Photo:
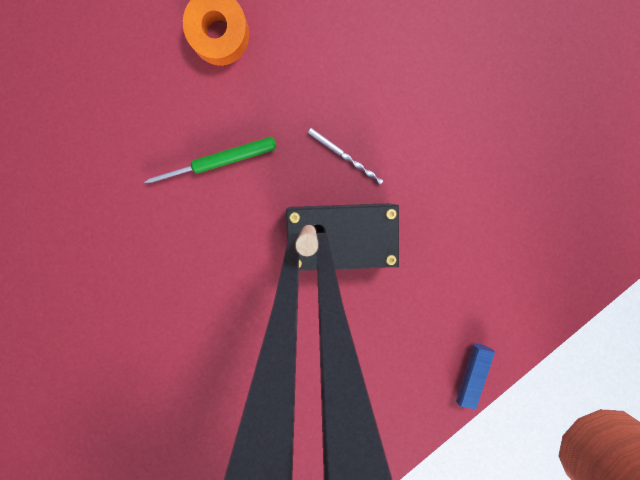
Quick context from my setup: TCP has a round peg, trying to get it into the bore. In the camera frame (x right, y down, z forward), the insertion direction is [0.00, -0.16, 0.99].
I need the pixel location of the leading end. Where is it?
(308, 232)

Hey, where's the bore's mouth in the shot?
(317, 231)

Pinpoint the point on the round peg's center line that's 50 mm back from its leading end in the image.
(307, 239)

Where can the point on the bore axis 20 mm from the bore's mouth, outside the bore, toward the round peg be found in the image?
(318, 235)

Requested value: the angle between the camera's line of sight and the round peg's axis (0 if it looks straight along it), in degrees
4 degrees

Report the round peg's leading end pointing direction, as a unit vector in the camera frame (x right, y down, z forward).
[0.01, -0.10, 1.00]

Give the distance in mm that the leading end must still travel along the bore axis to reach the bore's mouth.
Hard to tell from nearly end-on: probably 8 to 31 mm. A side view would help.

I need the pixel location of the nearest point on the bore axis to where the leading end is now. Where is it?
(318, 234)

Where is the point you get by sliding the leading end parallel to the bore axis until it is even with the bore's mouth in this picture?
(308, 229)

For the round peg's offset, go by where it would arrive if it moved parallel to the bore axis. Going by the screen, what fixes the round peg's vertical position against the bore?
Bring it lower

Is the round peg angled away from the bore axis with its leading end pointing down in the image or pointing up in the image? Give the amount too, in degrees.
down, 3 degrees

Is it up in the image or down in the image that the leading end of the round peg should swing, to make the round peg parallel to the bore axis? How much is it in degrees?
up, 3 degrees

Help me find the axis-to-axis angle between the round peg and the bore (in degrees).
3 degrees

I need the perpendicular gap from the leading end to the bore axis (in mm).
6.1 mm
